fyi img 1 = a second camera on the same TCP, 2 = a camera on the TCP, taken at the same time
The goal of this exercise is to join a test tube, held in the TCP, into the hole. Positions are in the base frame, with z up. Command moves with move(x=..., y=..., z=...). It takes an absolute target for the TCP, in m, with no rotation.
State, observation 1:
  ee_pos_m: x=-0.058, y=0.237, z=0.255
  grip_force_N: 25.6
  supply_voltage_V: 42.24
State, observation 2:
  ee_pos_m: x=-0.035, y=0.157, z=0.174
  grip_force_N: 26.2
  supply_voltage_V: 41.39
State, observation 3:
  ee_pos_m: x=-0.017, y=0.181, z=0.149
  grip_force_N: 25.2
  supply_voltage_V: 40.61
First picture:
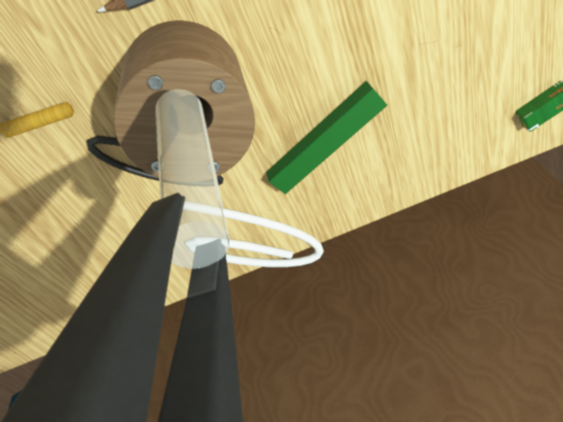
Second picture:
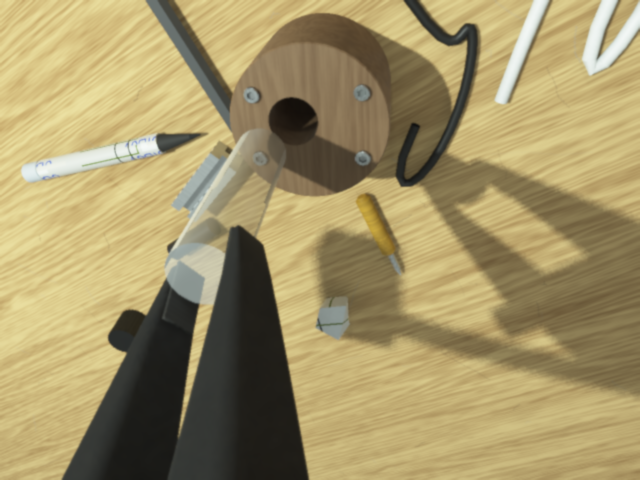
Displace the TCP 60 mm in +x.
move(x=0.043, y=0.181, z=0.149)
